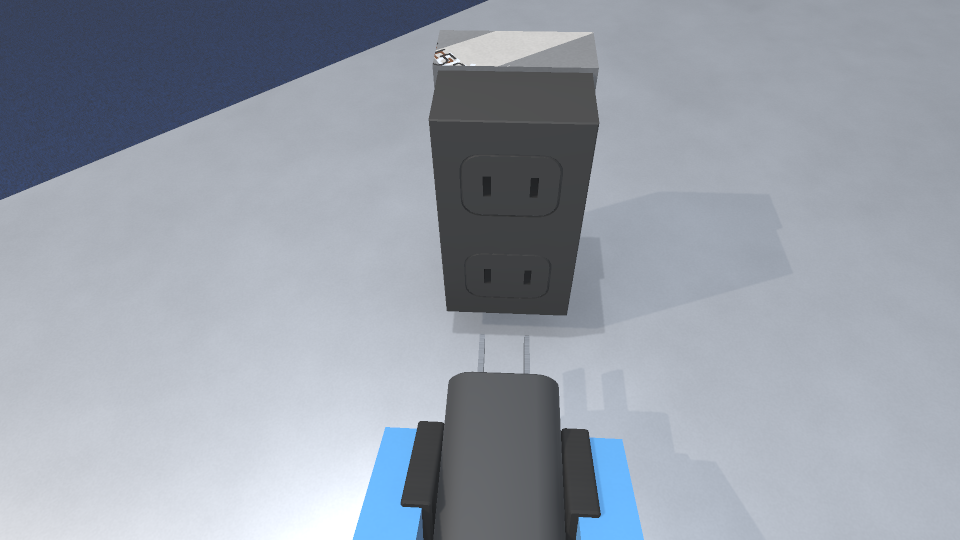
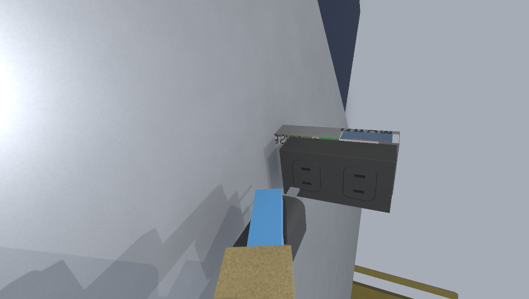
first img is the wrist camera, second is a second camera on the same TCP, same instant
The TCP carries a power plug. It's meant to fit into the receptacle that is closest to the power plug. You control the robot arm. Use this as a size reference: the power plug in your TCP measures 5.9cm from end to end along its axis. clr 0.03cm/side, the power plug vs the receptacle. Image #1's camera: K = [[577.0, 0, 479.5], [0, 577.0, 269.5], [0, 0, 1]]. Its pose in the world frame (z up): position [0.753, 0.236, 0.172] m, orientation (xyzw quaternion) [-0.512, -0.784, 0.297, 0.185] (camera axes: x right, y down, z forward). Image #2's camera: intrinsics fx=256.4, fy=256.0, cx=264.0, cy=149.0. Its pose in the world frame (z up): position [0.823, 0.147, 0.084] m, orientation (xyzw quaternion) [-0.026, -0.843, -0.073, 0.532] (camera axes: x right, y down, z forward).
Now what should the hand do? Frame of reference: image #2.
It's lined up and straight, so slide it straight in.
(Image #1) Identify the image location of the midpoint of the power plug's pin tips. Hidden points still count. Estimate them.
(504, 340)
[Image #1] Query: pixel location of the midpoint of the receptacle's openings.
(507, 277)
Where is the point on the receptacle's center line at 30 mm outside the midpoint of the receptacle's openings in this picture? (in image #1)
(504, 357)
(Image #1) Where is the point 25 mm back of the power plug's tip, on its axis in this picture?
(502, 420)
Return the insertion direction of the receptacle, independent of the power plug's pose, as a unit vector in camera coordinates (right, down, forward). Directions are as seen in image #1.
[0.06, -0.75, 0.65]
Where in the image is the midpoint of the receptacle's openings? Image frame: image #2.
(306, 176)
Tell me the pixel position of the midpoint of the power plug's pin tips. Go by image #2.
(295, 195)
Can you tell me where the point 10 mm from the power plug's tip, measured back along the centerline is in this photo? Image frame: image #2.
(290, 205)
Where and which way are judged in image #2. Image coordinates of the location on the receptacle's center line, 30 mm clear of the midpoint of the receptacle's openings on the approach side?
(292, 201)
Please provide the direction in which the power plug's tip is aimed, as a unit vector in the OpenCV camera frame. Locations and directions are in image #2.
[0.42, -0.47, 0.78]
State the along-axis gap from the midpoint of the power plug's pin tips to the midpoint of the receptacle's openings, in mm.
24.0
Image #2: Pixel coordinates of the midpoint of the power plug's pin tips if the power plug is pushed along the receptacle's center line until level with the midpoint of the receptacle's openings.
(306, 176)
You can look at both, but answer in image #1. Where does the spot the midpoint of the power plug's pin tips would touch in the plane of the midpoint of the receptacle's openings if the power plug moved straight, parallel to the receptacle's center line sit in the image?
(506, 276)
